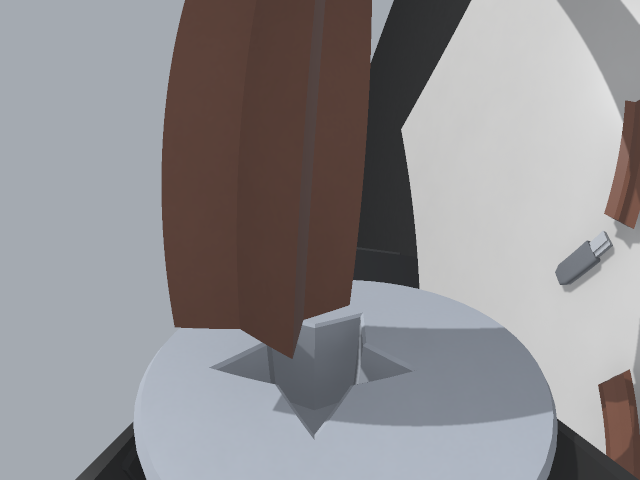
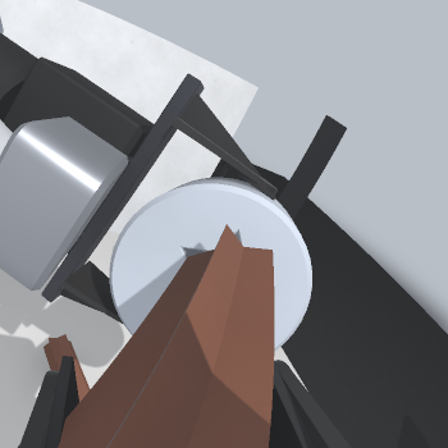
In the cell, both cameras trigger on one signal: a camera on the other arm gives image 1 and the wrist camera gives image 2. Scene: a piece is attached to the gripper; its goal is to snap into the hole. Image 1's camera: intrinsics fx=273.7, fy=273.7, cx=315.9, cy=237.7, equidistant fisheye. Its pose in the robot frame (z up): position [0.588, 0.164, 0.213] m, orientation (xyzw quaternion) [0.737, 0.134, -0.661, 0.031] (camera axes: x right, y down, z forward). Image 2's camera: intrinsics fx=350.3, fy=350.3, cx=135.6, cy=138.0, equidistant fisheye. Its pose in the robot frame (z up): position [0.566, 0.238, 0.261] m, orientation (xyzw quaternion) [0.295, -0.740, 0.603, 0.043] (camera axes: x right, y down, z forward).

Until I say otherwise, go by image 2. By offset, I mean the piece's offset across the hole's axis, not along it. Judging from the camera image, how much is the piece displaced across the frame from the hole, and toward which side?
2.3 mm toward the right

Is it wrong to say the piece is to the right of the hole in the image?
No

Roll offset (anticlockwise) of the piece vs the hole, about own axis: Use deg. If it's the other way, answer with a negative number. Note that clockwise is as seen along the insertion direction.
24.6

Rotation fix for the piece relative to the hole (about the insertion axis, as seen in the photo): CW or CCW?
CW

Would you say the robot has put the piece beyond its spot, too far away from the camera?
No

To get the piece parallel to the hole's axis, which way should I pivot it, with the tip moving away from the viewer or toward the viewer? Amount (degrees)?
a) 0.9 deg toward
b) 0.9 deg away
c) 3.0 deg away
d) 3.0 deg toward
c

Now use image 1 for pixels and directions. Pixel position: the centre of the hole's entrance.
[314, 353]

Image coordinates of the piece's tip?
[261, 304]

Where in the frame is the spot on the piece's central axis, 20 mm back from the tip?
[264, 161]

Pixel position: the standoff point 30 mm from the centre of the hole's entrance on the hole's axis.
[316, 160]

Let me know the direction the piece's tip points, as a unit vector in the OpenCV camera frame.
[-0.07, 0.97, 0.24]

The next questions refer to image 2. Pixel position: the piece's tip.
[230, 266]

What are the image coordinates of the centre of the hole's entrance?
[221, 277]

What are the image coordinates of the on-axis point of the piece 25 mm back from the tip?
[219, 305]

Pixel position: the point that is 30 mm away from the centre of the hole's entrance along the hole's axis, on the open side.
[209, 318]

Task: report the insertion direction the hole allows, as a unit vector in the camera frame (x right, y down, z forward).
[0.32, 0.03, 0.95]

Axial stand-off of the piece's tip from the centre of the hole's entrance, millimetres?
9.9 mm

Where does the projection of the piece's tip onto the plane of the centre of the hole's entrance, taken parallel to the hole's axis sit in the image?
[232, 256]

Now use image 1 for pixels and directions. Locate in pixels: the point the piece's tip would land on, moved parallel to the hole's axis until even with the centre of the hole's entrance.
[266, 356]
